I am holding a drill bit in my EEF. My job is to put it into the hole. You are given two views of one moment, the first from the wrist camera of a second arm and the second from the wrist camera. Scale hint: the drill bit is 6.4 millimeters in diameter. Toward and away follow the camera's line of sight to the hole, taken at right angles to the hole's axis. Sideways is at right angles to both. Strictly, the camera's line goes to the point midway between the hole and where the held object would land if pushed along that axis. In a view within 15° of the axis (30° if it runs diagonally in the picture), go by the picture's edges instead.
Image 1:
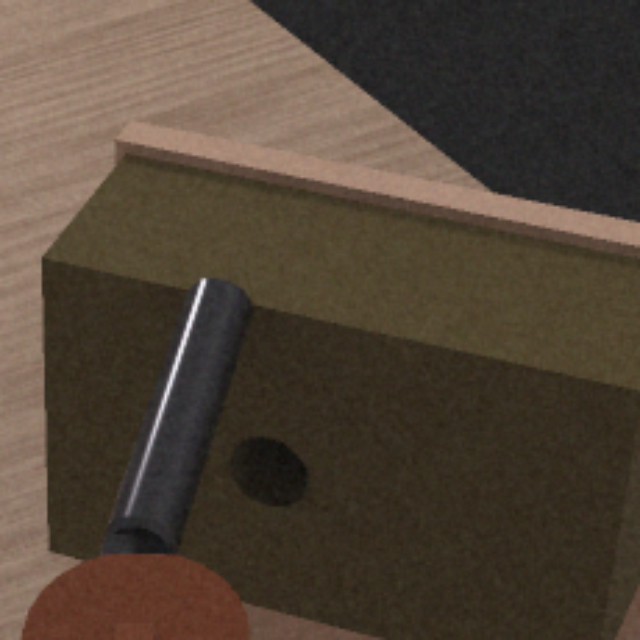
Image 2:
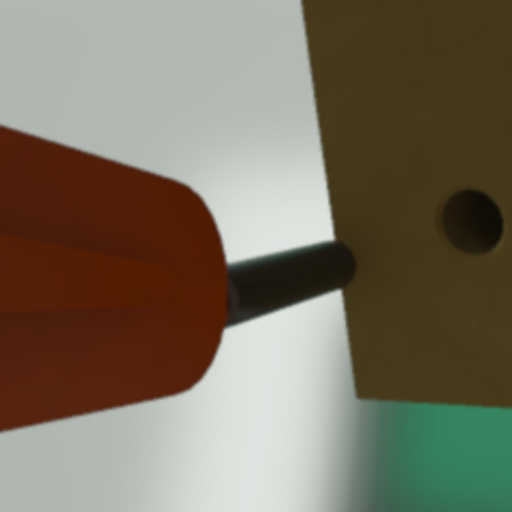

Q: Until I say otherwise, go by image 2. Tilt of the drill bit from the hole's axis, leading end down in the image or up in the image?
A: down
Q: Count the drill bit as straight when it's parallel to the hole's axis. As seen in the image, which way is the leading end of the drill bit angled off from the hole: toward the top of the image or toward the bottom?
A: bottom
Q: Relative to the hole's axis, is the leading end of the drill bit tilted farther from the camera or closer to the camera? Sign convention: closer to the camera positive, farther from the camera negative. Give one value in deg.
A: -11
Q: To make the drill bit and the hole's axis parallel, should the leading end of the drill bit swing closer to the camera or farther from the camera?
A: closer
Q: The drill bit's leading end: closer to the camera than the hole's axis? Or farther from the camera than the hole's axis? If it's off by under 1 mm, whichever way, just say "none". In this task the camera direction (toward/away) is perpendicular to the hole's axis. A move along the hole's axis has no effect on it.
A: farther
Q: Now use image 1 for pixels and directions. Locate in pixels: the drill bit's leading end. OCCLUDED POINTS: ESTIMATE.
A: (220, 301)
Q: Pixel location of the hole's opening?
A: (266, 476)
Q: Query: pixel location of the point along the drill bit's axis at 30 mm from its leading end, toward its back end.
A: (143, 535)
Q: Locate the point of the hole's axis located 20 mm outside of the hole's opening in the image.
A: (188, 599)
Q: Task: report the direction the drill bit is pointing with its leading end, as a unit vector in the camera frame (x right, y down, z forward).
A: [0.26, -0.78, 0.57]
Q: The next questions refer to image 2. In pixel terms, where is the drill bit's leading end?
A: (334, 264)
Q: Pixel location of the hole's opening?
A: (470, 223)
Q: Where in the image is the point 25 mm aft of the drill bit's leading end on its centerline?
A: (237, 292)
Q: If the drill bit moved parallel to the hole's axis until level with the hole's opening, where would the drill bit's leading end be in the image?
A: (336, 263)
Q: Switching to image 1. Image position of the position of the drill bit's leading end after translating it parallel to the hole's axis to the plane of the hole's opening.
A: (222, 297)
